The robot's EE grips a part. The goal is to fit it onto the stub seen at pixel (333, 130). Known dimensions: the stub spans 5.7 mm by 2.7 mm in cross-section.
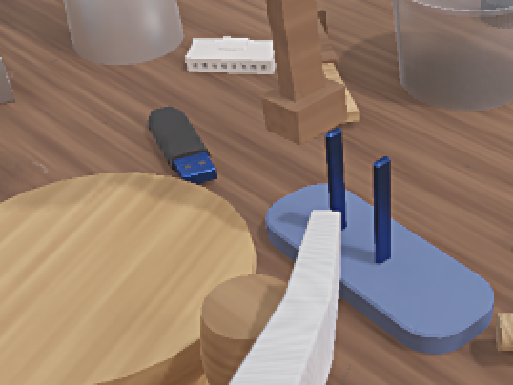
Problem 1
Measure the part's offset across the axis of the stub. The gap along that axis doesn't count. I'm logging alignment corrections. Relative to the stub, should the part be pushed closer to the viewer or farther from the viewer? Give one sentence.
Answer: It should be pushed farther from the viewer.

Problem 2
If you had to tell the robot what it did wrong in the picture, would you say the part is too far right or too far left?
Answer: I'd say it's too far left.

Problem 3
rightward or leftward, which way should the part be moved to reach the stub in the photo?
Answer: rightward

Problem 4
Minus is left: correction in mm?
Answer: 6.5 mm

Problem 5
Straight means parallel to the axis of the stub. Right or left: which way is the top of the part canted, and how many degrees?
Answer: Left, 3 degrees
